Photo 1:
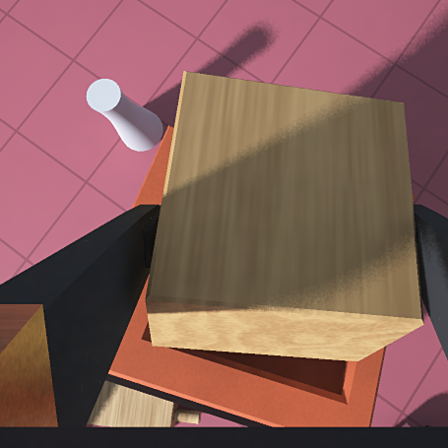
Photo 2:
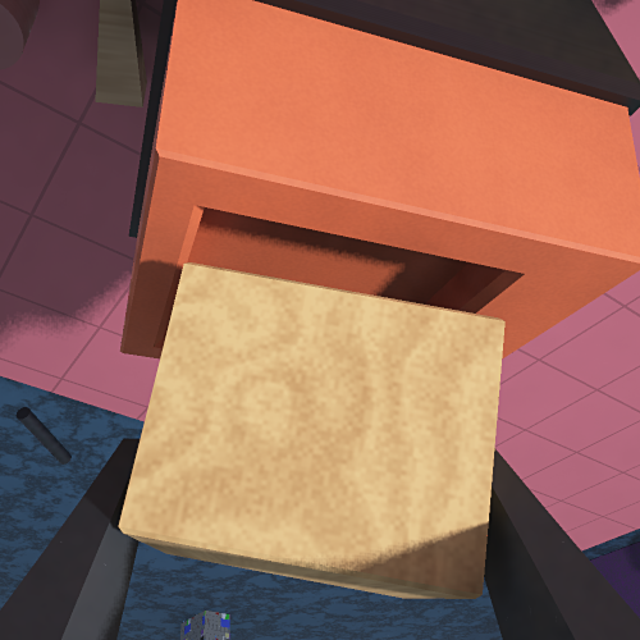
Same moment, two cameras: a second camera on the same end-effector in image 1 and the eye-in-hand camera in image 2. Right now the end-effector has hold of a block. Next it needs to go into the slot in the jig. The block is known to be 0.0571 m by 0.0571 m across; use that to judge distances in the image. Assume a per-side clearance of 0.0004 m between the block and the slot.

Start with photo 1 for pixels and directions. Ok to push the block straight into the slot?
Not yet. Swing the block's tail end 6.9° to the left and 4.2° toward the viewer, pivoting on its leading end. Turn it 13.4° clockwise, as seen from its tail end. Shift the block 3.6 mm to the right and 2.2 mm toward the viewer. Then guide it straight in.
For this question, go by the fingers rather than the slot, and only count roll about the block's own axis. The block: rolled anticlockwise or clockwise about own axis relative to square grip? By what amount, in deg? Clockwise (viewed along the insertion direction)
Clockwise, 2.4°
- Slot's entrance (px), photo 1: (273, 269)
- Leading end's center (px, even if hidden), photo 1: (263, 256)
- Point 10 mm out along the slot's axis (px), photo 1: (274, 260)
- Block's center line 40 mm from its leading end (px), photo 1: (287, 199)
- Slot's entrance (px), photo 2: (313, 315)
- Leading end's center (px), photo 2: (328, 344)
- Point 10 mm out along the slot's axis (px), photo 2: (312, 358)
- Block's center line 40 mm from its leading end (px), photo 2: (296, 531)
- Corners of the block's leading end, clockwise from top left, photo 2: (190, 262), (499, 318), (425, 401), (209, 362)
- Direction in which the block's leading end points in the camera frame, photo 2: [0.18, -0.93, 0.31]
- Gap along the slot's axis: 5.4 mm
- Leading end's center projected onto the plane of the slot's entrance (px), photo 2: (328, 321)
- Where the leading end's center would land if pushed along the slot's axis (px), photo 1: (262, 261)
